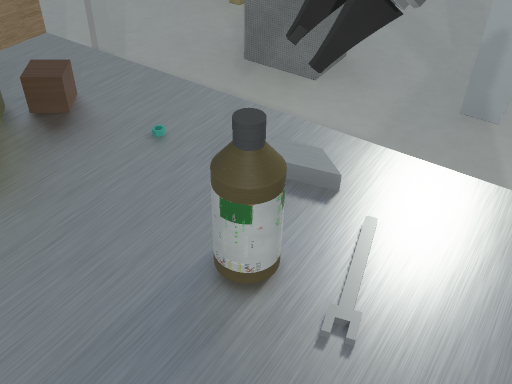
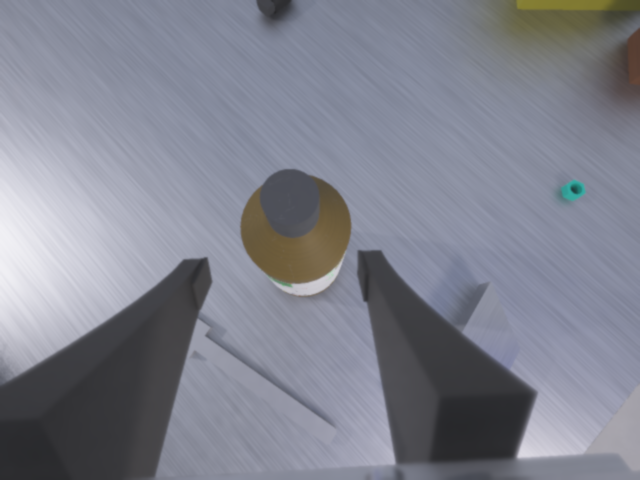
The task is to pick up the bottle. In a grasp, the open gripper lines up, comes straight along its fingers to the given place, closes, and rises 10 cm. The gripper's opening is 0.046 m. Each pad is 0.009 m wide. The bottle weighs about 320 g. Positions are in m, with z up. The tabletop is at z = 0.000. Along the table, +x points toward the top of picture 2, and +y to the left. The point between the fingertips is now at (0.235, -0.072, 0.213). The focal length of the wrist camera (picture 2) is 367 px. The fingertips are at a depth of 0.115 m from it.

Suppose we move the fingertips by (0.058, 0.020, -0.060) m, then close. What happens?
A finger hits the bottle on the way in.

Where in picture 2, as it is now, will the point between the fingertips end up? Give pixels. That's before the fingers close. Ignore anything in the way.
(258, 173)

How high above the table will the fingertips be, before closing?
0.152 m

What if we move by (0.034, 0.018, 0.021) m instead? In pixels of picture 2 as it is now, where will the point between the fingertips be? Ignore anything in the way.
(214, 134)

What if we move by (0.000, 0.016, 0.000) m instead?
(232, 266)

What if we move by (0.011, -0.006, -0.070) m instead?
(308, 266)

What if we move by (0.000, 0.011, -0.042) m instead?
(266, 281)

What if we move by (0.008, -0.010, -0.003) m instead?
(315, 243)

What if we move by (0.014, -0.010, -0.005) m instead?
(316, 228)

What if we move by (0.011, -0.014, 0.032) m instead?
(333, 199)
